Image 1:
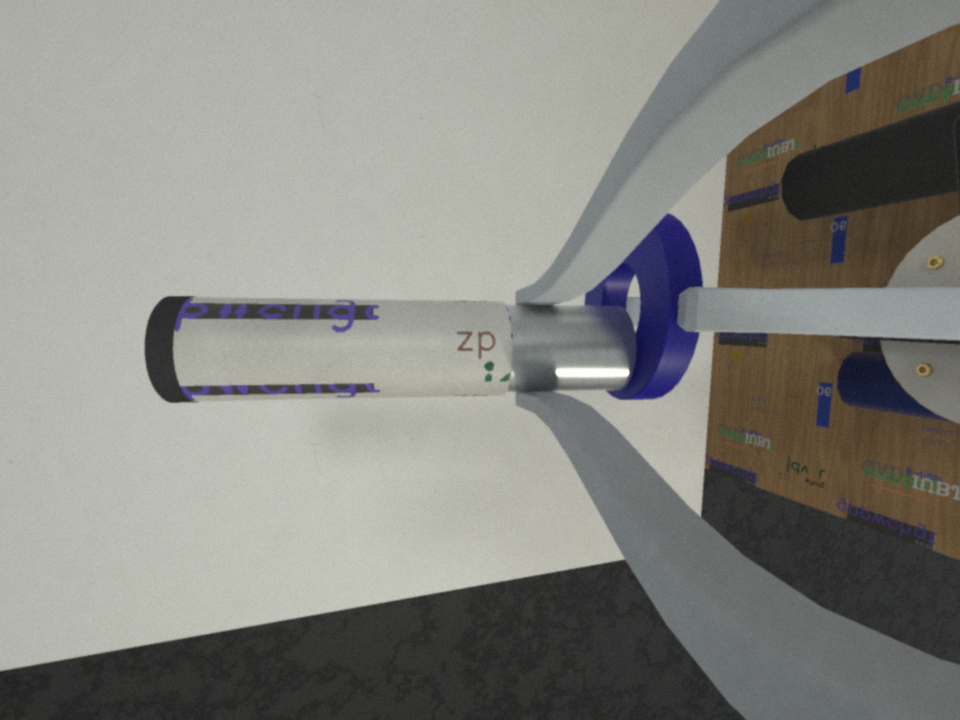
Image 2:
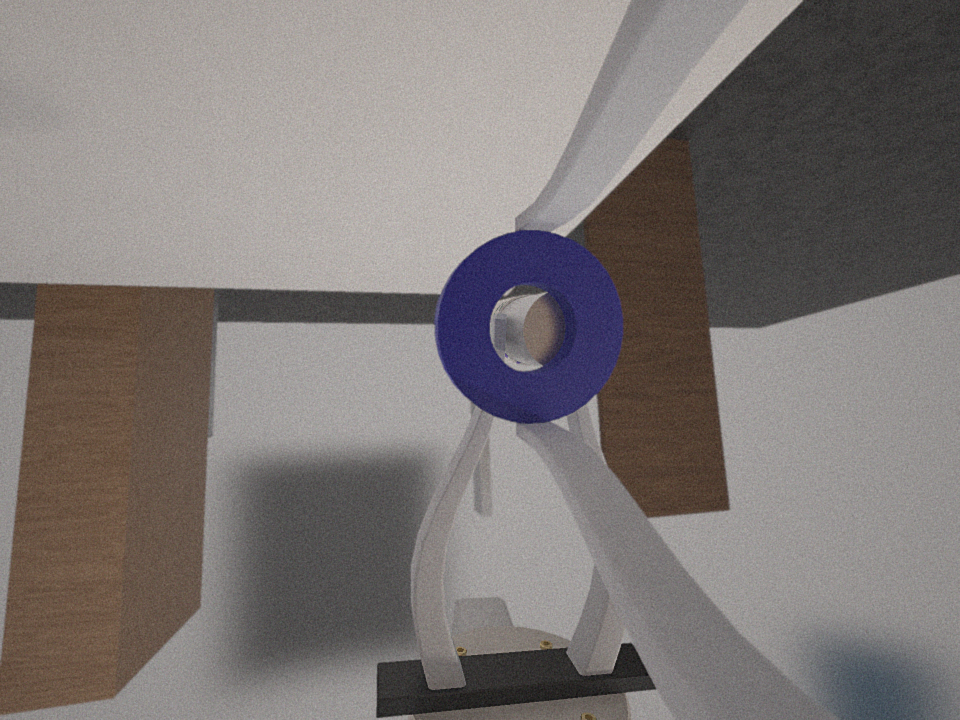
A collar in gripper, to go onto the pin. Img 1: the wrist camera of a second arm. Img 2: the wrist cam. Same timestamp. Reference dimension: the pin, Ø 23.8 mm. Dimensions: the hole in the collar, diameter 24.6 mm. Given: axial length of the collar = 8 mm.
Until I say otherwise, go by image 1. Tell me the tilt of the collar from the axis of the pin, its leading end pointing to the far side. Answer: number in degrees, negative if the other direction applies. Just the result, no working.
0
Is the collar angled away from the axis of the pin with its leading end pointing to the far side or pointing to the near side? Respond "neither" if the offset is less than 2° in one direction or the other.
neither
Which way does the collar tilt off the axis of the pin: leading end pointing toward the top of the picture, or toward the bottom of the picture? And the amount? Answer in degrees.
0°
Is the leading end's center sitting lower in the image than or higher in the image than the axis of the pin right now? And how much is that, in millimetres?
11.6 mm higher
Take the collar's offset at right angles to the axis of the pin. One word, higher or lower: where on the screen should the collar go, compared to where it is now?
lower
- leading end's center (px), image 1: (618, 307)
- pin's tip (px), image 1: (616, 348)
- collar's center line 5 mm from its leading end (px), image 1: (635, 307)
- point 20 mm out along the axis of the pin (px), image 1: (680, 348)
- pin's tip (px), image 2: (562, 330)
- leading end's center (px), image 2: (525, 328)
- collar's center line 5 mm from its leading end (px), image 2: (530, 328)
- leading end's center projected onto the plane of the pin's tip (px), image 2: (524, 328)
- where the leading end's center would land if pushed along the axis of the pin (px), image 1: (616, 307)
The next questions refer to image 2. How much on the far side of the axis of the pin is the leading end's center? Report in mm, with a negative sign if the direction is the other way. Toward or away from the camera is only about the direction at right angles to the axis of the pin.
-11.6
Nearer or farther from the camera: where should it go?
farther
